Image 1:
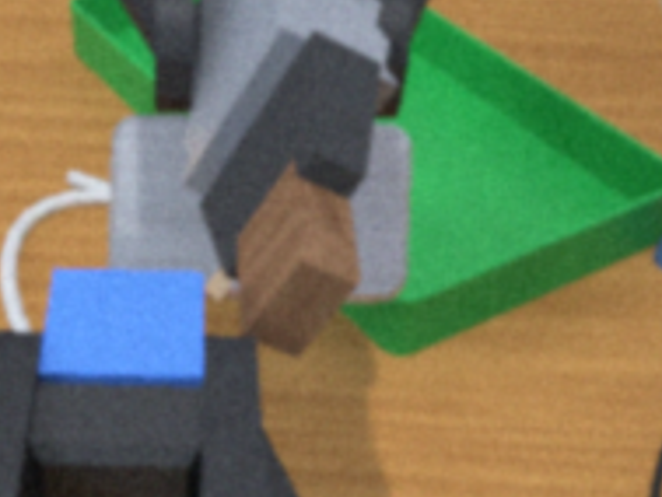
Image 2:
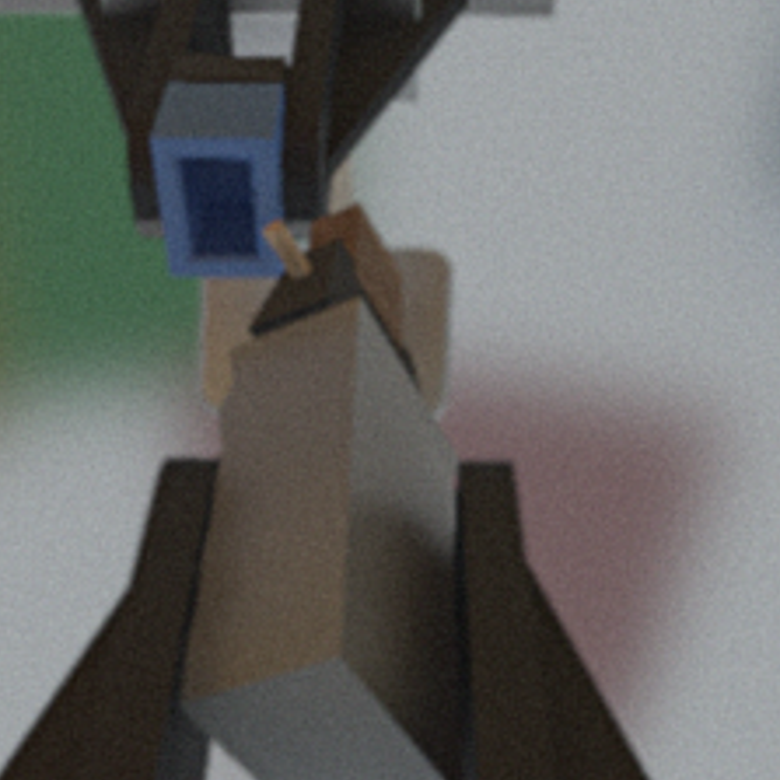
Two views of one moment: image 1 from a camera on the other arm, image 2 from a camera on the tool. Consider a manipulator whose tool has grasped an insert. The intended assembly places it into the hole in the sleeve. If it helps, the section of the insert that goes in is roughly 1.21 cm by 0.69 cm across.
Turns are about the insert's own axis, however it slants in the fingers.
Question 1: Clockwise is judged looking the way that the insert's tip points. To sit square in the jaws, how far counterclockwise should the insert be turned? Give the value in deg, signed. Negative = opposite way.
-26
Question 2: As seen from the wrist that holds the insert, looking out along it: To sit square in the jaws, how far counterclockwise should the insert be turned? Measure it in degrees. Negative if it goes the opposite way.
-26
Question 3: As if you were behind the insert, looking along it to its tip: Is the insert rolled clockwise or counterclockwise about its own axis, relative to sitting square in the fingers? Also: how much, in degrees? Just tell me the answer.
26 degrees counterclockwise
